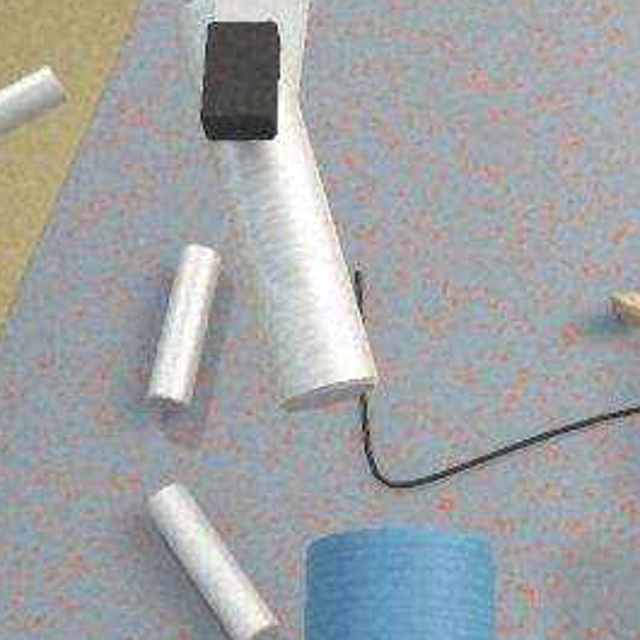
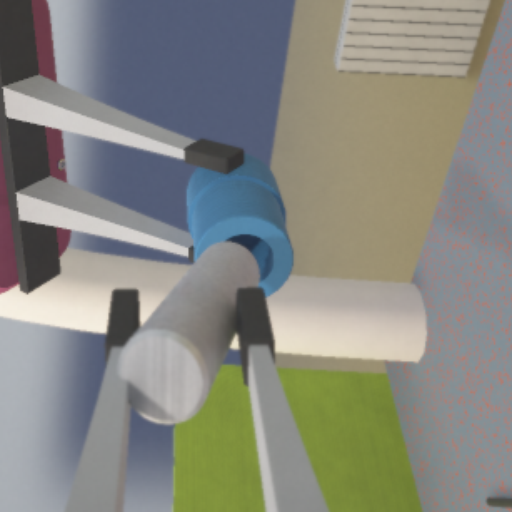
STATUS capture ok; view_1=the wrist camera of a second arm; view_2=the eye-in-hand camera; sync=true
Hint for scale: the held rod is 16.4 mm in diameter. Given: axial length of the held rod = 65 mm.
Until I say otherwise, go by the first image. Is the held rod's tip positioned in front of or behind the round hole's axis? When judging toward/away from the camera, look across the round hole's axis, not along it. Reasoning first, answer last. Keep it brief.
The first image: tip at (330, 398), round hole at (400, 550)
The second image: tip at (228, 272), round hole at (244, 260)
Let g be the gap along the axis, d the offset away from the first image's camera, and s the offset to the right in the first image
s ≈ -11.1 mm
In the first image it looks 23.8 mm out along the axis: 0.97 g - 0.24 d - 0.01 s = 23.8
In the second image it looks -4.5 mm across the axis (right is positive): 0.99 d - 0.11 s = -4.5
Solving: g = 23.0 mm, d = -5.8 mm
So: in front
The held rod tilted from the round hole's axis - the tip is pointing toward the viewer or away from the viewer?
away
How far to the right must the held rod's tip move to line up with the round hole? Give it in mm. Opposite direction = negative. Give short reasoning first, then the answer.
Tip at (330, 398), round hole at (400, 550)
Gap along the axis ≈ 23.0 mm
Pushed straight in, it lands at (327, 540)
Its miss has a component of 72.5 px to the left
Scale that way ≈ 6.53 px/mm
Offset = 72.5 / 6.53 = 11.1 mm
So: 11.1
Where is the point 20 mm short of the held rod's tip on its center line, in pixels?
(296, 279)
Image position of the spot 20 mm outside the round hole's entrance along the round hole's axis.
(399, 430)
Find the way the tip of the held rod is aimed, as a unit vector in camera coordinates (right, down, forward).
[0.28, 0.96, -0.08]
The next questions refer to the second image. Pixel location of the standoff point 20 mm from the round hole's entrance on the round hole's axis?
(251, 301)
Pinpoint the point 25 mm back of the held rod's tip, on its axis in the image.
(209, 303)
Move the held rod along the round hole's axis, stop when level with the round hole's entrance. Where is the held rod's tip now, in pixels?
(222, 228)
